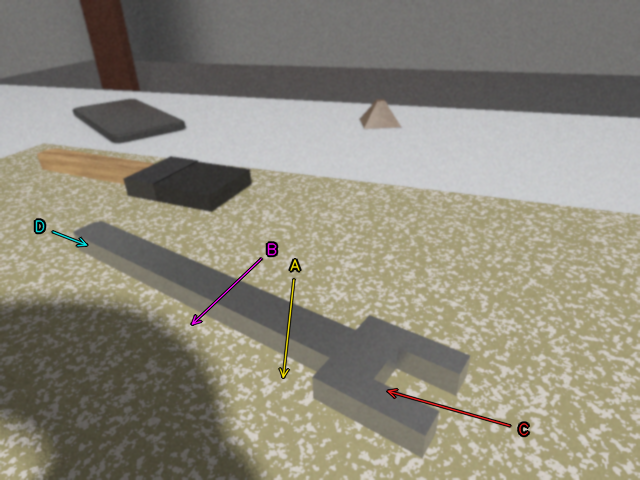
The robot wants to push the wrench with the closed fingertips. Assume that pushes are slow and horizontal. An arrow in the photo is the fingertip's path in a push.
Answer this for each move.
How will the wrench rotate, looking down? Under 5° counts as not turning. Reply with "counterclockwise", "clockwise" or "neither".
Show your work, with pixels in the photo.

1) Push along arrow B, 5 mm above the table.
Center of mass: (235, 303)
Path: (261, 258) to (192, 324)
Looking along the push, its line passes 8 mm right of the center of mass.
Pushing on the right turns it counterclockwise.
Answer: counterclockwise
